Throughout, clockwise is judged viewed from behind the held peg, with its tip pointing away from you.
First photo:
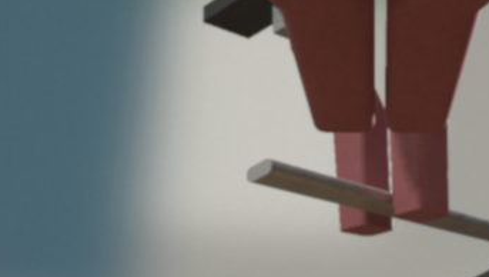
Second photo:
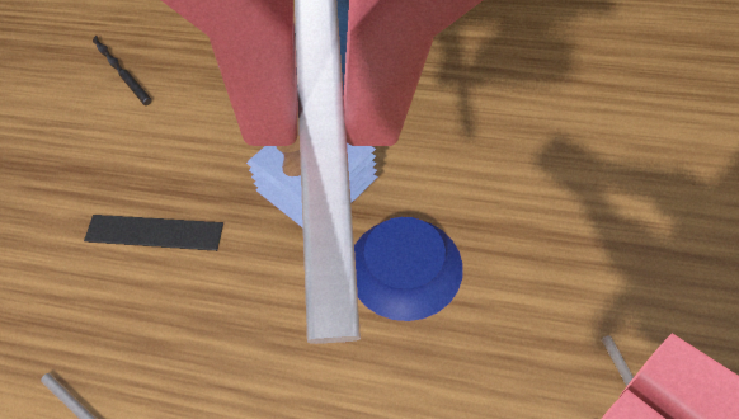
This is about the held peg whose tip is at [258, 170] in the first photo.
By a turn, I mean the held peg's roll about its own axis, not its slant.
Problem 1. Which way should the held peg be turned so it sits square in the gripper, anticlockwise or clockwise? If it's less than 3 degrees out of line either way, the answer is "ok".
anticlockwise
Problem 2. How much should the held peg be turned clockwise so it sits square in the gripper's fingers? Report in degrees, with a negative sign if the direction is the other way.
-7
